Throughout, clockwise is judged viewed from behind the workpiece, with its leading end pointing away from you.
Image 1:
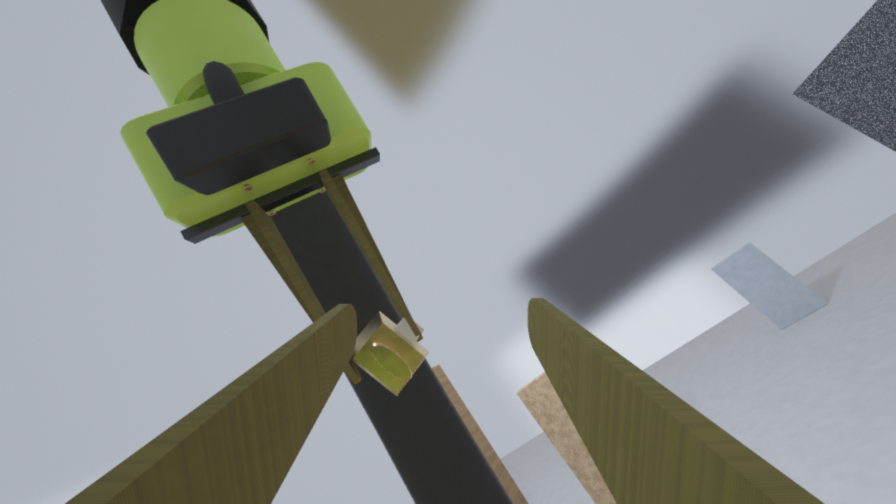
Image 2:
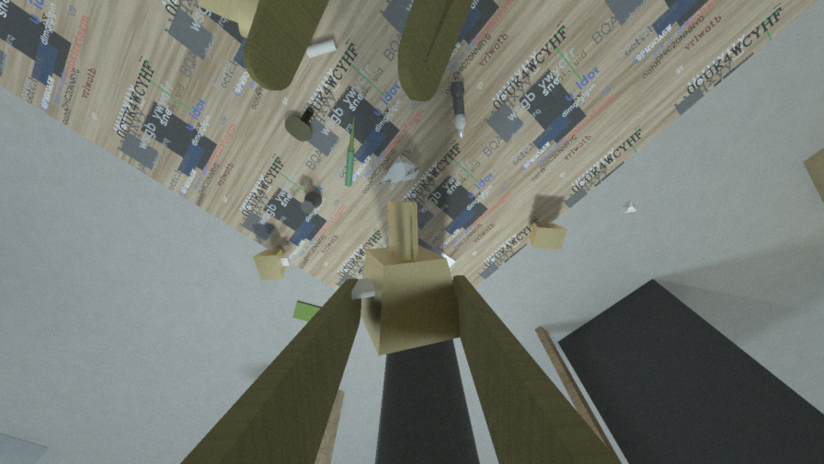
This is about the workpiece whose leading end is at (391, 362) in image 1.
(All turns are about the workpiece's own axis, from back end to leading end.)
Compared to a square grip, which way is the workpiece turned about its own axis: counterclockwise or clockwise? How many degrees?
clockwise, 20°
